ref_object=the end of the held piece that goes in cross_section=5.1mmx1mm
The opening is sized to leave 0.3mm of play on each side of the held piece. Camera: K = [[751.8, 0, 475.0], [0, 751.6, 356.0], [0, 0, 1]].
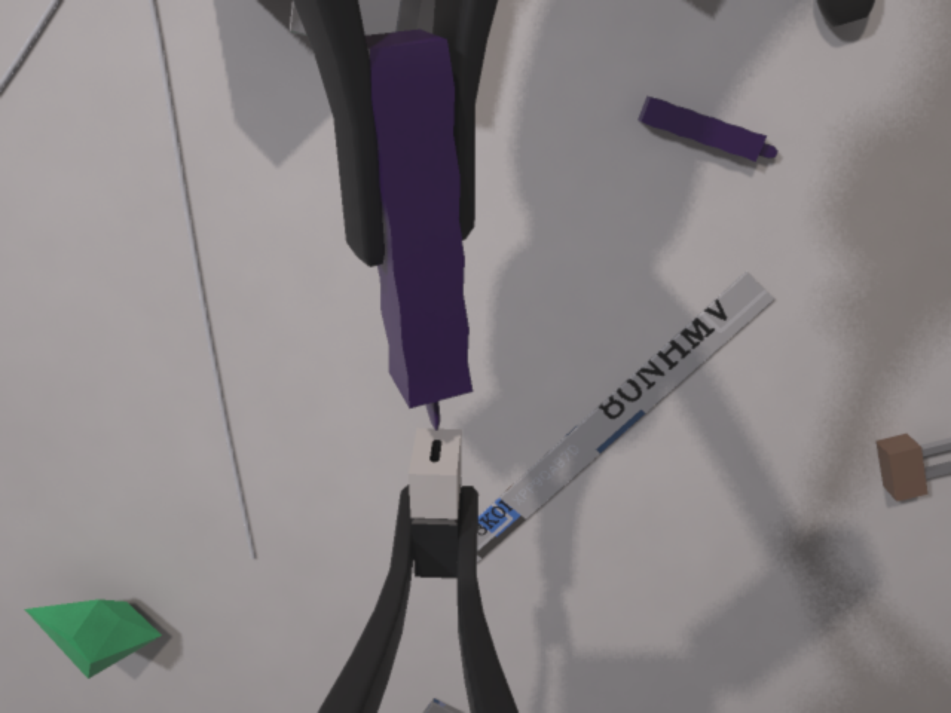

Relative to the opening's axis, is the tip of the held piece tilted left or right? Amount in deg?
3 degrees right
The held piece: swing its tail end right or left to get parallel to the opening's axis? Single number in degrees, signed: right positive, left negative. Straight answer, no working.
3
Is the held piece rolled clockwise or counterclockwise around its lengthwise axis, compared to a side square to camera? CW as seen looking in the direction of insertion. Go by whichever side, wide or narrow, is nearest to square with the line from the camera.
Counterclockwise
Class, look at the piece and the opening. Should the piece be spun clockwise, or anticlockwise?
clockwise
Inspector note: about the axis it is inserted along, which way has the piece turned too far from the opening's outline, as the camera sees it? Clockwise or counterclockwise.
counterclockwise
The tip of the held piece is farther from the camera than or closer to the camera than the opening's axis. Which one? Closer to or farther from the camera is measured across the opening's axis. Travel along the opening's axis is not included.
Closer
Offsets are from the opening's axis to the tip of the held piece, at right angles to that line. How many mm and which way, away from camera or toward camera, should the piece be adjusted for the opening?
1.1 mm away from the camera.
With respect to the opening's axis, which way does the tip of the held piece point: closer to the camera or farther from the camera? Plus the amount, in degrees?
1 degree closer
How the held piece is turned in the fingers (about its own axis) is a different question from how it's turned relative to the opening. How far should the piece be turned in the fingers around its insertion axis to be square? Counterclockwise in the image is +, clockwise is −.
13°
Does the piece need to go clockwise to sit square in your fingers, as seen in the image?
No
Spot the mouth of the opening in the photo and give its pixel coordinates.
(435, 450)
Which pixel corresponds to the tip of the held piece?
(434, 425)
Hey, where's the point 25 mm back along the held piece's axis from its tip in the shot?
(419, 278)
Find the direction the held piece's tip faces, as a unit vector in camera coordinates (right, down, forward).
[0.05, 0.85, 0.53]
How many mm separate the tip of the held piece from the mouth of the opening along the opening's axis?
5.8 mm
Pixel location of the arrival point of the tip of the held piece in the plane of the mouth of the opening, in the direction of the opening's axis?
(435, 455)
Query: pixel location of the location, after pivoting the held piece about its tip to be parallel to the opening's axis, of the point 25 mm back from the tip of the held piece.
(429, 278)
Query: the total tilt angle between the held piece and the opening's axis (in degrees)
3
